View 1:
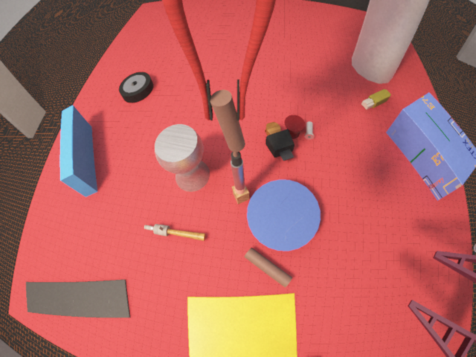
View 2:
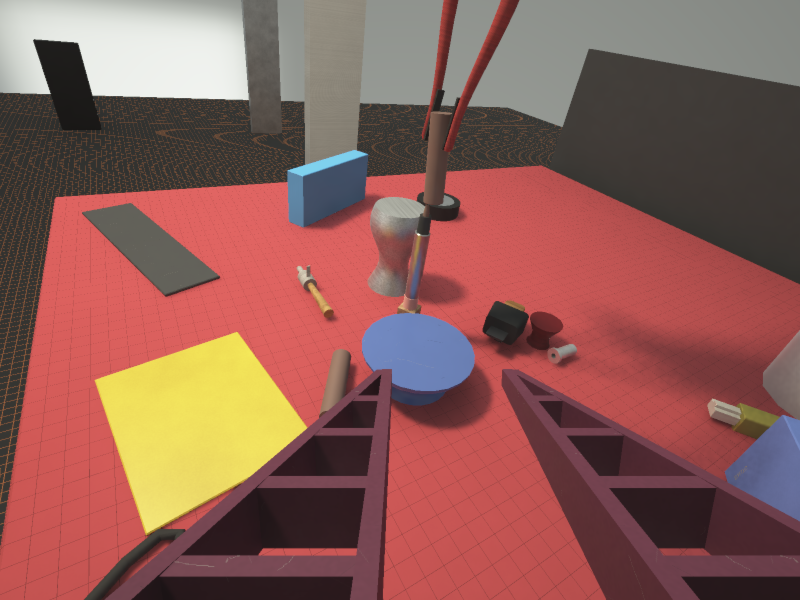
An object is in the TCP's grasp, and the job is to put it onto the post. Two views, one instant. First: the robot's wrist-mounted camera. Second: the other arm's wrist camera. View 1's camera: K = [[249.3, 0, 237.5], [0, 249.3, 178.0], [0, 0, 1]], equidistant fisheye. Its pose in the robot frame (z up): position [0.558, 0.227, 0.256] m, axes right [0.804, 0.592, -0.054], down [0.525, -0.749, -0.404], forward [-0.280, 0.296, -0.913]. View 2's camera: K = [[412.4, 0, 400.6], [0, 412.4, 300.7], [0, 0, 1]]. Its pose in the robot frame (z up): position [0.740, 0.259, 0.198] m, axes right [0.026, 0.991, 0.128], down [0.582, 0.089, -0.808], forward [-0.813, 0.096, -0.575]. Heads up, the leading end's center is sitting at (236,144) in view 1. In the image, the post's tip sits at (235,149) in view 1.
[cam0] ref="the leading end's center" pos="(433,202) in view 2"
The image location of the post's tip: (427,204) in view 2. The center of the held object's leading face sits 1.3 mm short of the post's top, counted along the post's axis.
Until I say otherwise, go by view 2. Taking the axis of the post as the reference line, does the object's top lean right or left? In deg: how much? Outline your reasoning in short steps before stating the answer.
Leading end at (433,202)
50 mm back along its center line: (441,115)
If it were straight, that would be at (448,117)
The difference has a component of 7.5 px left
At about 1.78 px/mm, that's 7.5 / 1.78 = 4.2 mm
Its top leans asin(4.2 / 50) = 5° that way, so its leading end points right
Answer: 5° left

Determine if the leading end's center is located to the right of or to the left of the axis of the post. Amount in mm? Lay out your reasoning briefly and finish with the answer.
Leading end at (433,202), post at (427,204)
Gap along the axis ≈ 1.3 mm
Pushed straight on, it lands at (432,204)
Its miss has a component of 4.9 px right
Scale that way ≈ 1.6 px/mm
Offset = 4.9 / 1.6 = 3.1 mm
Answer: 3.1 mm right

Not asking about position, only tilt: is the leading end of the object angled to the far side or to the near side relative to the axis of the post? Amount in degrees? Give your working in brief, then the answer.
If it were straight, the object would be seen about 69° from end-on
It's seen about 74° from end-on
Its top leans 74 - 69 = 5° to the far side, so its leading end points to the near side
Answer: 5° to the near side

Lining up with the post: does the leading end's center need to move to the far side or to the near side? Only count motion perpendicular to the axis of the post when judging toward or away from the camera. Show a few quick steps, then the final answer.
View 2: leading end at (433,202), post at (427,204)
View 1: leading end at (236,144), post at (235,149)
Let g be the gap along the axis, d the offset away from view 2's camera, and s the offset to the right in view 2
s ≈ 3.1 mm
In view 2 it looks 1.7 mm out along the axis: 0.93 g + 0.37 d = 1.7
In view 1 it looks 1.6 mm across the axis (right is positive): -0.62 d + 0.78 s = 1.6
Solving: g = 1.3 mm, d = 1.3 mm
Answer: near side

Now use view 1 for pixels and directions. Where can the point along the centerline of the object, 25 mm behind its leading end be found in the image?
(230,124)

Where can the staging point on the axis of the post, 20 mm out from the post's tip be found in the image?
(233,134)

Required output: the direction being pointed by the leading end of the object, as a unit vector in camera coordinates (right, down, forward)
[0.17, 0.40, 0.90]

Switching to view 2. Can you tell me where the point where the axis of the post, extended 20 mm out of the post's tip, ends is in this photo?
(433,172)

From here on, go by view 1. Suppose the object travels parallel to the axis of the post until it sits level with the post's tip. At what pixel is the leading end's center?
(237,145)

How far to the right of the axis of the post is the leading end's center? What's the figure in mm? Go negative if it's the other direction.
1.5

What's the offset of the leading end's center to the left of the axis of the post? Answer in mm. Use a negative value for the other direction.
-1.5
